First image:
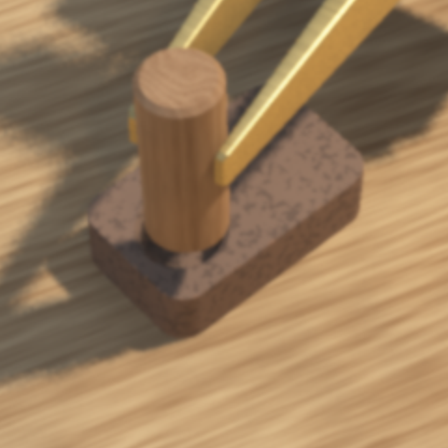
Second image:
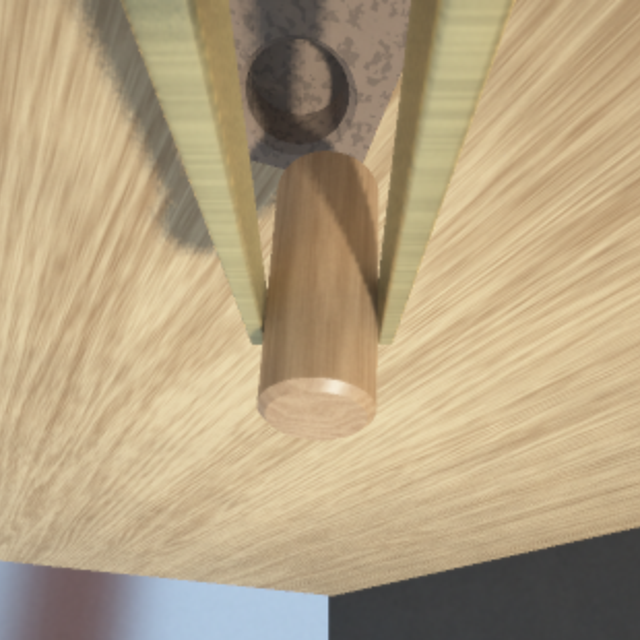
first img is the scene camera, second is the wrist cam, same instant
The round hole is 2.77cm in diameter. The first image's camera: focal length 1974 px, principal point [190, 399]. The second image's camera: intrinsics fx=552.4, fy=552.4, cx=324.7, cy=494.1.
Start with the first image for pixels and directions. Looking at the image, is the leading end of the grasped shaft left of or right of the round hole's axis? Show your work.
Tip at [187, 222], round hole at [181, 229]
Gap along the axis ≈ 21.2 mm
Pushed straight in, it lands at [188, 260]
Its miss has a component of 5.6 px right
Scale that way ≈ 3.04 px/mm
Offset = 5.6 / 3.04 = 1.8 mm
=> Right

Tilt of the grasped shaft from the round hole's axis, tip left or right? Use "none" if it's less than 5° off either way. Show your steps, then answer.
Tip at [187, 222]
50 mm back along its center line: [181, 118]
If it were straight, that would be at [185, 123]
The difference has a component of 4.3 px left
At about 3.37 px/mm, that's 4.3 / 3.37 = 1.3 mm
Its tail end leans asin(1.3 / 50) = 1° that way, so its tip points right
=> none

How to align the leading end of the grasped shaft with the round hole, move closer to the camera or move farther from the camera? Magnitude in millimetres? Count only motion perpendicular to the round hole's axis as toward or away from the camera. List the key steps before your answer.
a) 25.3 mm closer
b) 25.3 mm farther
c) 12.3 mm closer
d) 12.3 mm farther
The first image: tip at [187, 222], round hole at [181, 229]
The second image: tip at [328, 192], round hole at [297, 101]
Let g be the gap along the axis, d the offset away from the first image's camera, and s the offset to the right in the first image
s ≈ 1.9 mm
In the first image it looks 2.4 mm out along the axis: 0.58 g + 0.81 d = 2.4
In the second image it looks 19.4 mm out along the axis: 0.58 g - 0.65 d - 0.48 s = 19.4
Solving: g = 21.3 mm, d = -12.3 mm
=> d

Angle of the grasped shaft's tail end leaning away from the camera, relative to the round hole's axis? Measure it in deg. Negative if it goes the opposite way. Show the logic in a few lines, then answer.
If it were straight, the grasped shaft would be seen about 36° from end-on
It's seen about 38° from end-on
Its tail end leans 38 - 36 = 2° farther from the camera, so its tip points closer to the camera
=> 2
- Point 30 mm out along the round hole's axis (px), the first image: [180, 174]
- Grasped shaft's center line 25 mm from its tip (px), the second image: [324, 266]
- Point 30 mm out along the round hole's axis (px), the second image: [295, 187]
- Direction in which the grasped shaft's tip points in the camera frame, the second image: [0.04, -0.94, 0.34]
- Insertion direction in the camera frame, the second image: [0.00, -0.94, 0.33]
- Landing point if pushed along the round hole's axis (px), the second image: [328, 134]
